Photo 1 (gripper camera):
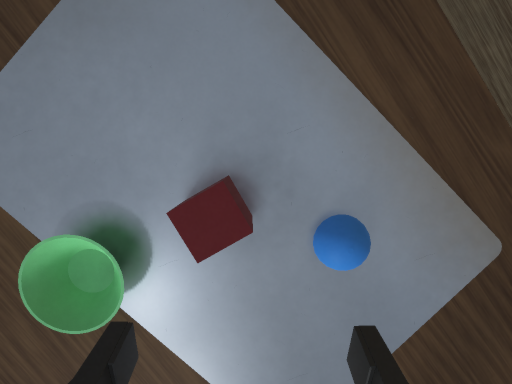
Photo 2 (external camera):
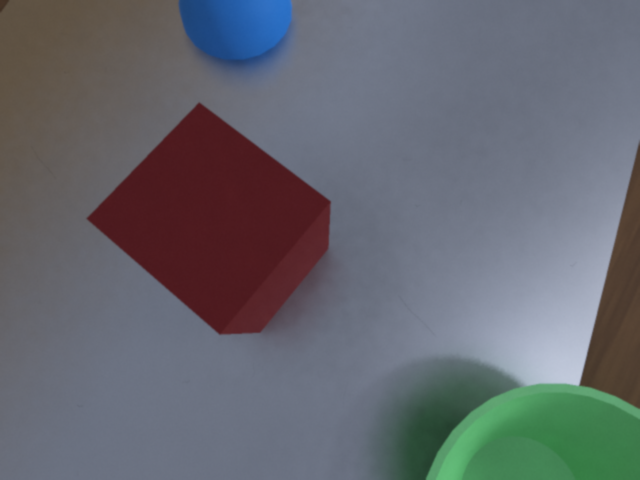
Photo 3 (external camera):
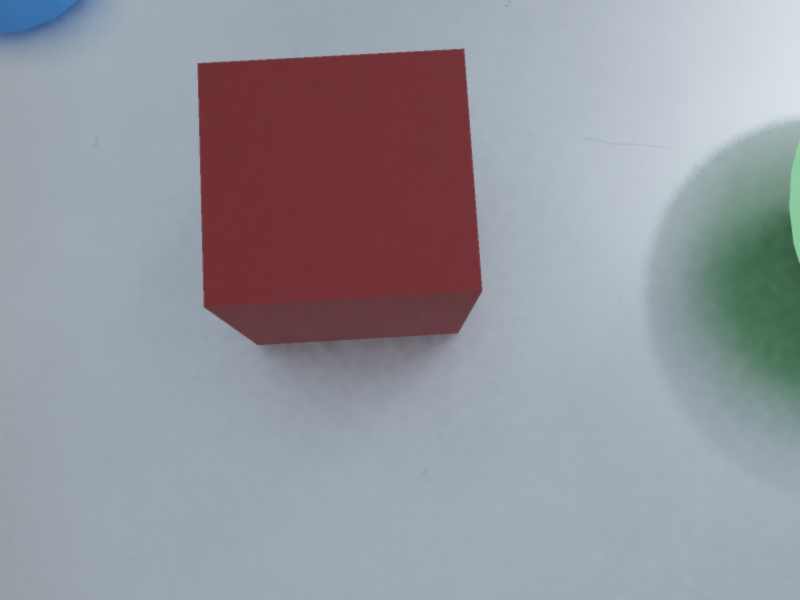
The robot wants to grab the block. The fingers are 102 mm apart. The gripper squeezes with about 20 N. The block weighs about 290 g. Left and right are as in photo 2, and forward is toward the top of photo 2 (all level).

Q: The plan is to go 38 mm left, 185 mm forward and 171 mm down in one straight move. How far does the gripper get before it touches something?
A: All the way
